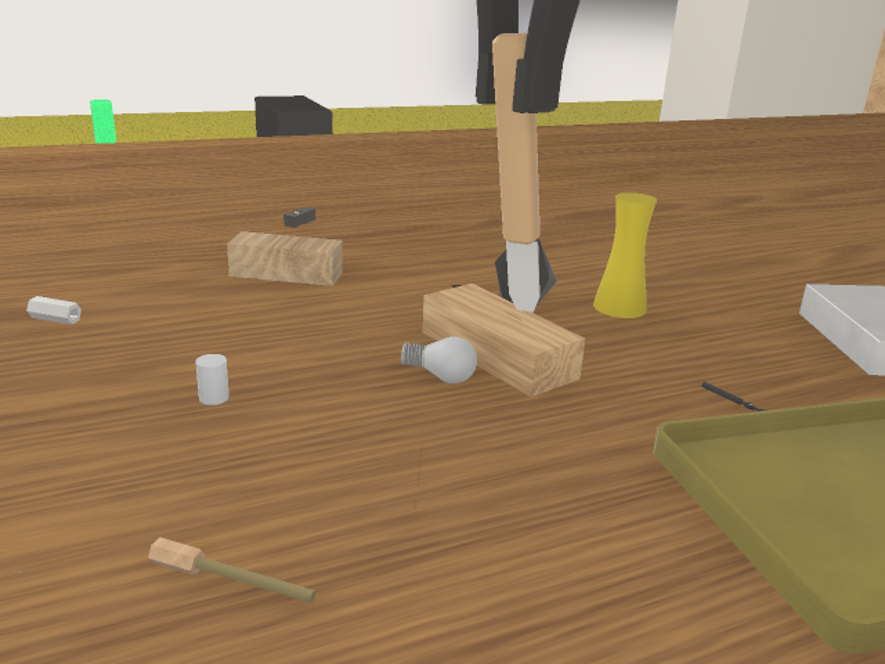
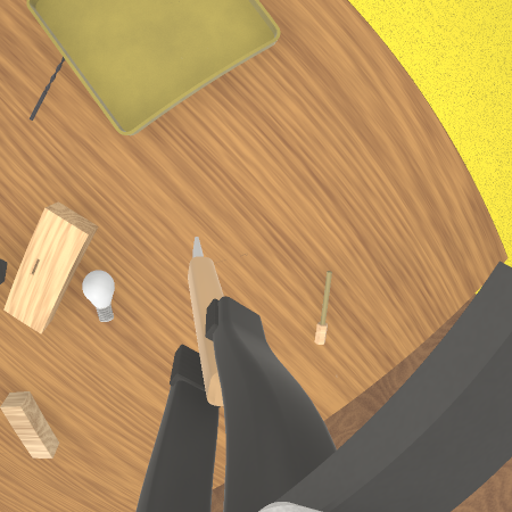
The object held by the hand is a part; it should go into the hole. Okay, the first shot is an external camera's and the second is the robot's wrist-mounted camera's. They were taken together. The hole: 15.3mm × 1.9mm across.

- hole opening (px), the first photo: (513,315)
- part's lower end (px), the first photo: (525,310)
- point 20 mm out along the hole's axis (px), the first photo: (516,285)
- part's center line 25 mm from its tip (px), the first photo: (522,259)
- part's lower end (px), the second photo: (194,243)
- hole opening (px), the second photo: (35,267)
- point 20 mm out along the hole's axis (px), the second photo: (24,275)
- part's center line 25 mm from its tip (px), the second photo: (198,261)
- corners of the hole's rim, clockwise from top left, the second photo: (37,259), (39,260), (32,274), (31,273)
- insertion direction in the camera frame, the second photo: [-0.03, -0.35, 0.94]
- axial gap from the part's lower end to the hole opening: 61.8 mm
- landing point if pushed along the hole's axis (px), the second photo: (197,221)
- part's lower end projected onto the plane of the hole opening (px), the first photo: (513,429)
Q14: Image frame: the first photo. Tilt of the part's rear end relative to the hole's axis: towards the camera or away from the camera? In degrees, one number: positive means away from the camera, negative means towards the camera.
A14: -5
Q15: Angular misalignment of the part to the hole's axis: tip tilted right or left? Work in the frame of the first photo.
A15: right
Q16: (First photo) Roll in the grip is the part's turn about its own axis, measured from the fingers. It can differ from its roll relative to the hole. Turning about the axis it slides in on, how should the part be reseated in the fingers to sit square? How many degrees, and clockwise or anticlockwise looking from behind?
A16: 24 degrees clockwise
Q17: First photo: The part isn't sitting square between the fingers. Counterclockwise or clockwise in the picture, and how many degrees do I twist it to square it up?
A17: Clockwise, 24°
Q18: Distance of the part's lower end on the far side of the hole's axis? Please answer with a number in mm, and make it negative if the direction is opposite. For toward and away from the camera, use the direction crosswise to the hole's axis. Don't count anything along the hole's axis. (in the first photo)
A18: -140.2
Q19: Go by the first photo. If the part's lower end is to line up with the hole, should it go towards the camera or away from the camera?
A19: away
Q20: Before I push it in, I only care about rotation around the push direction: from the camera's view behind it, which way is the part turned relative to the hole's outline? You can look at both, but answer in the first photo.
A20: Counterclockwise
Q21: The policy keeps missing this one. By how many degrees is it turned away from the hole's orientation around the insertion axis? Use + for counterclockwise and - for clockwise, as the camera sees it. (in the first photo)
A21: 24°
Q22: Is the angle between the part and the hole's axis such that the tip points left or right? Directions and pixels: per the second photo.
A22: left
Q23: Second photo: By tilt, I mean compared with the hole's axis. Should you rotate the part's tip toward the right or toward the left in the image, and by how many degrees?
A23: Toward the right, 7°
